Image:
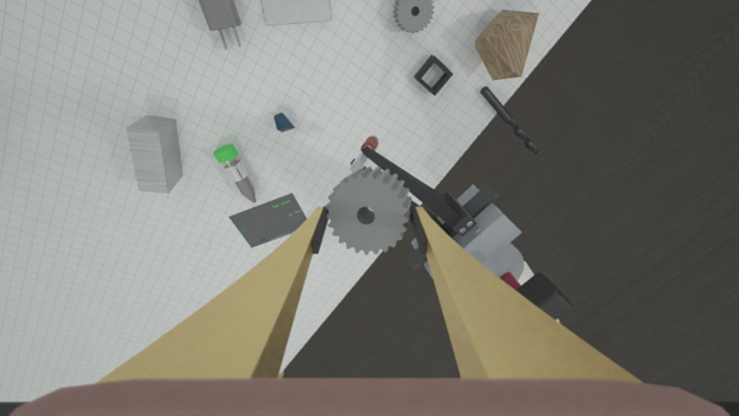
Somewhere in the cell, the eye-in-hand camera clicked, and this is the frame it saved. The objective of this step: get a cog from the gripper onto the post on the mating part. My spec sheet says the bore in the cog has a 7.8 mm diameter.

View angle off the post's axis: 15°
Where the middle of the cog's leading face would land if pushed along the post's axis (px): [382, 174]
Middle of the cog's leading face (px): [374, 203]
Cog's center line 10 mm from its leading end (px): [370, 209]
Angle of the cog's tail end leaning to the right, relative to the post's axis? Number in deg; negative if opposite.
-6
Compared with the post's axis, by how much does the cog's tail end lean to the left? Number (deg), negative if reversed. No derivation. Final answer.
+6
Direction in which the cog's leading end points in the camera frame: [0.21, -0.28, 0.94]
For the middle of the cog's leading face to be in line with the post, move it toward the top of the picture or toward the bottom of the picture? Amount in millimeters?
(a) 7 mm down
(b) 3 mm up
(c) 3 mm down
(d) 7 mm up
b
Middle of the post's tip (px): [356, 168]
